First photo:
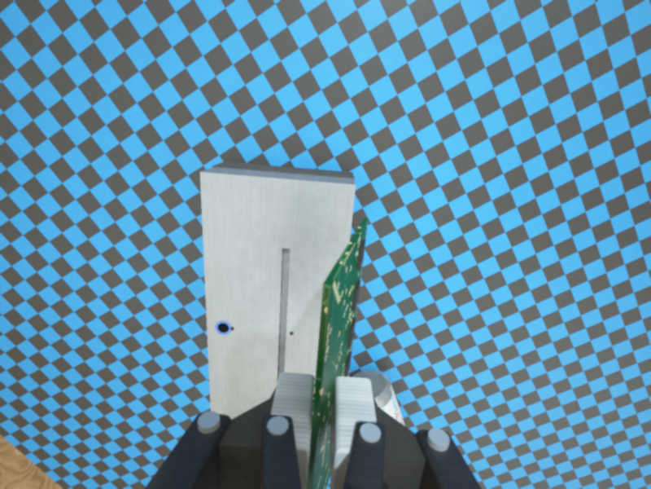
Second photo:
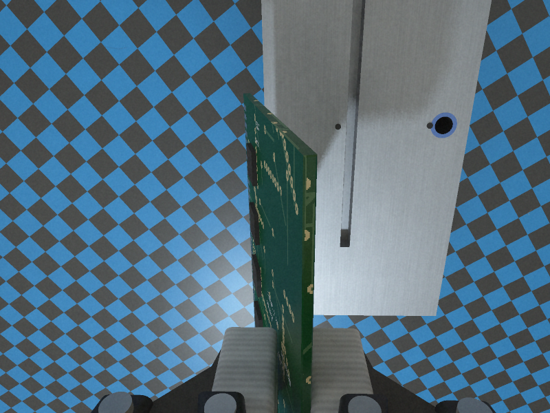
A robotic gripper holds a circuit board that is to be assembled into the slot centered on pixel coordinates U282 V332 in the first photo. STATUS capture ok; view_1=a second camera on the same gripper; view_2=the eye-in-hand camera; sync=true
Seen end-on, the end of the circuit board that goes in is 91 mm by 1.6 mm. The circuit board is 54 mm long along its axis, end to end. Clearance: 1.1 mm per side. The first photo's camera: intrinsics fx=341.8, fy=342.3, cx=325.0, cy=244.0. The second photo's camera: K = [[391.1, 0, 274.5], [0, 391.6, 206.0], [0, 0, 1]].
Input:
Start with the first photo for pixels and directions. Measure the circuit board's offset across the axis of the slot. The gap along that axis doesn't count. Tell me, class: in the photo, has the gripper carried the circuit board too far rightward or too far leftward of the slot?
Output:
It has carried it too far rightward.

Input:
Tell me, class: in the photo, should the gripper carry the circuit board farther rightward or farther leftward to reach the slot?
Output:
It should carry it farther leftward.

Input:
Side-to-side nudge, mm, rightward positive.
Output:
-30.4 mm

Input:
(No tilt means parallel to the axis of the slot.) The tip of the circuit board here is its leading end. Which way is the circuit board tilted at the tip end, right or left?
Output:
Right

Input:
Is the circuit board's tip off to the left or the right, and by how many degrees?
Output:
The right, 13°

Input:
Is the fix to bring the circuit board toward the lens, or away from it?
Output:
Away from the lens, 29.7 mm.

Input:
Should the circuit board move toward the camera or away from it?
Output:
away
